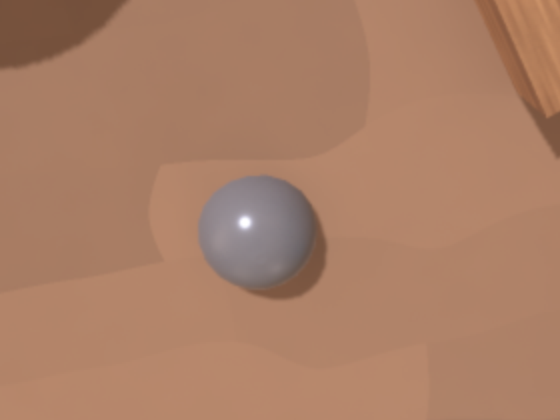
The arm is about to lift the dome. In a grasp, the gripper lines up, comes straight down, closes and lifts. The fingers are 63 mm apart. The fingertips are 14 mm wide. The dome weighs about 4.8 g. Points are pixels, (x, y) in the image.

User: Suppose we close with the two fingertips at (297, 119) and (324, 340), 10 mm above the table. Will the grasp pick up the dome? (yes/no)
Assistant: no
